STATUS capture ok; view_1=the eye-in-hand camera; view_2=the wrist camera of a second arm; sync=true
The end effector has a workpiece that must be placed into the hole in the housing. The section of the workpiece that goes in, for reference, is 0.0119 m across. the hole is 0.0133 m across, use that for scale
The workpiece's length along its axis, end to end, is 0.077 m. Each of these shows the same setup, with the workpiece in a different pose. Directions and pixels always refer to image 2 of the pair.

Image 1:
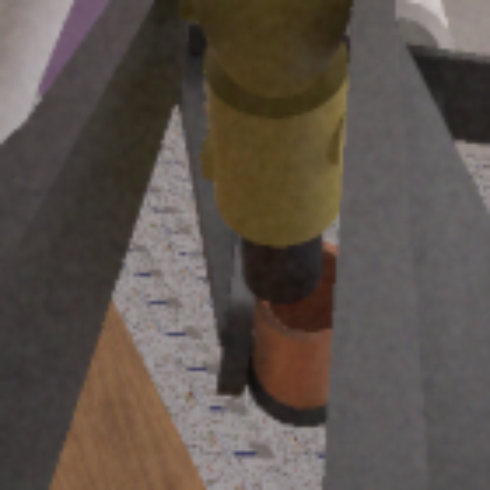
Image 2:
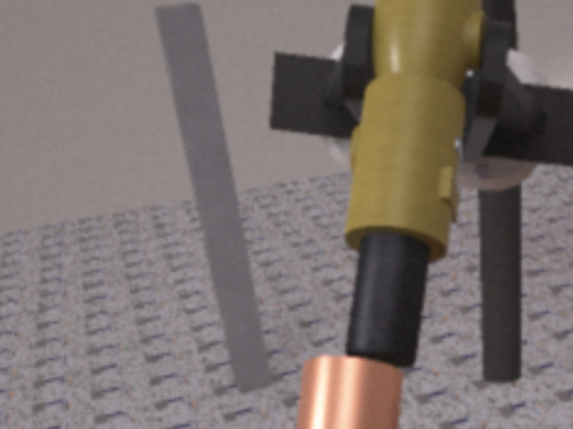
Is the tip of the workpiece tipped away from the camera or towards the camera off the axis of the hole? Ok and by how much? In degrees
away, 1°
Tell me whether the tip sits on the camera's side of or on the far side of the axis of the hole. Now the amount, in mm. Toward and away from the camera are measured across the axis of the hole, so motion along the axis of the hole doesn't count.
camera's side, 2 mm
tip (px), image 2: [380, 360]
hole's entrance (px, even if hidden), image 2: [353, 370]
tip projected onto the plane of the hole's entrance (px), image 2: [379, 369]

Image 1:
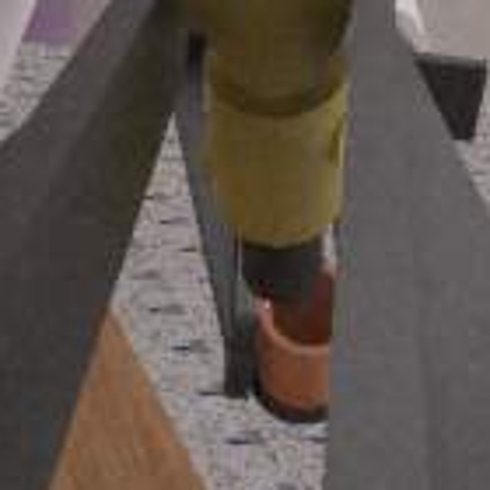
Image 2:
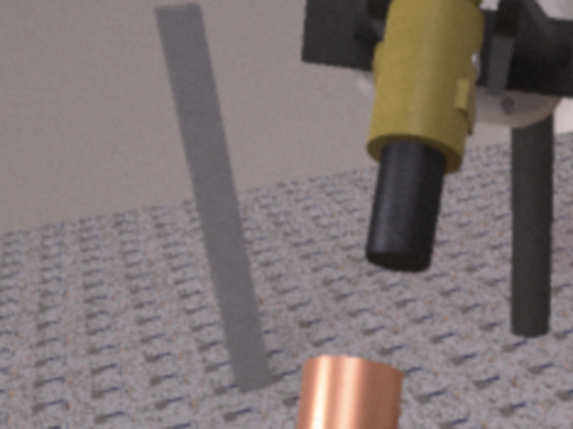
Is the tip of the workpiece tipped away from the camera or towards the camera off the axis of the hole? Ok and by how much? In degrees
away, 4°
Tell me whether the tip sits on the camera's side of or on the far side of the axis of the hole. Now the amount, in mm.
far side, 5 mm
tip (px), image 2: [397, 263]
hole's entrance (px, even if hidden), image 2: [353, 370]
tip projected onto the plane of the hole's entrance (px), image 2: [385, 379]

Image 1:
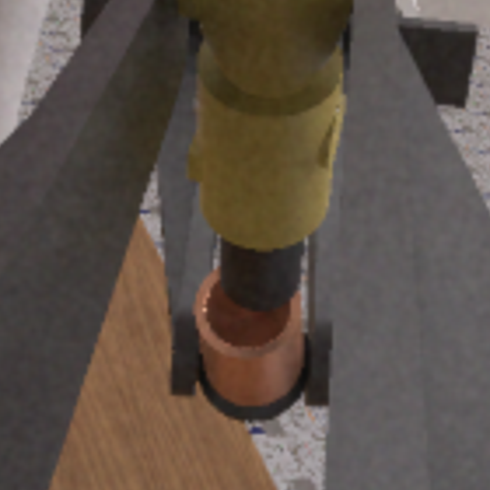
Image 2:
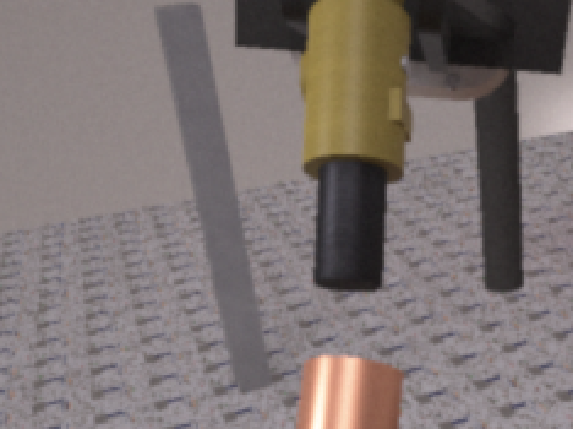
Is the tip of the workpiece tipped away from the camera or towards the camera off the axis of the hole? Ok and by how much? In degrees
away, 8°
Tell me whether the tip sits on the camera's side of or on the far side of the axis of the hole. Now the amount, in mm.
far side, 2 mm
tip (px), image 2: [348, 286]
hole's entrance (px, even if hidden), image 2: [353, 370]
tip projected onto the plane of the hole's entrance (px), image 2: [338, 371]

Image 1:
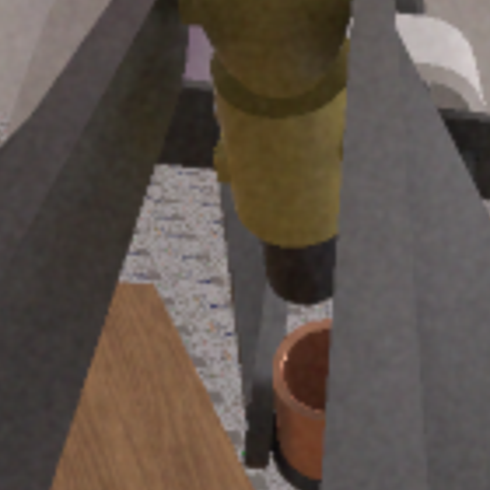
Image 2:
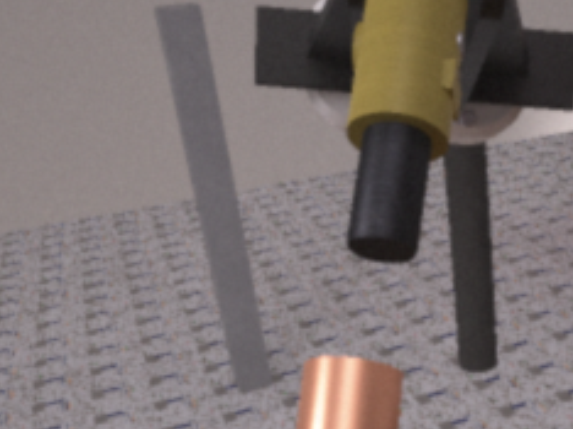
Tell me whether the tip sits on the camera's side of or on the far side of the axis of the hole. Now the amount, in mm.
camera's side, 5 mm
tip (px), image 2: [381, 250]
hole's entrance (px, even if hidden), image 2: [353, 370]
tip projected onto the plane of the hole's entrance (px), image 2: [369, 364]
